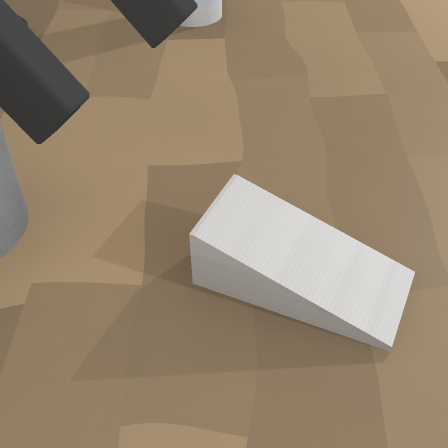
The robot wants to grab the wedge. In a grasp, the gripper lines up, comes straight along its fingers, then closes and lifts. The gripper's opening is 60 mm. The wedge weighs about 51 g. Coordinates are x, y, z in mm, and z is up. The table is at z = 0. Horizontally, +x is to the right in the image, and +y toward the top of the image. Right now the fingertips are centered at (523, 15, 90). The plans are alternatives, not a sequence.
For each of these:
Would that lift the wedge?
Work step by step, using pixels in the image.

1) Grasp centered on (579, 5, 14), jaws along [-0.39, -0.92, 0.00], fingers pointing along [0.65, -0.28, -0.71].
Open fingertips: (255, 300) and (303, 205)
Their height above the table: 14 mm
Way in: clear.
The fingers overlap it by 32 mm from their tips.
Width at the pads: 42 mm
Once gripped, the pads press on it head-on.
Weight: about 51 g
Center of mass: (279, 255)
The pads can hold that.
Answer: Yes

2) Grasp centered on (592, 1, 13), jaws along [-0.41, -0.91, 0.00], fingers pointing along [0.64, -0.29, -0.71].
Open fingertips: (289, 309) and (334, 212)
Their height above the table: 13 mm
Way in: clear.
The fingers overlap it by 26 mm from their tips.
Width at the pads: 41 mm
Once gripped, the pads press on it head-on.
Weight: about 51 g
Center of mass: (279, 255)
The pads can hold that.
Answer: Yes

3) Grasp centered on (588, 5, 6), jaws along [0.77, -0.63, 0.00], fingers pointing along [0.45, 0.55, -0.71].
Open fingertips: (247, 232) and (366, 296)
Their height above the table: 6 mm
Way in: a finger hits the wedge at (189, 234).
Answer: No
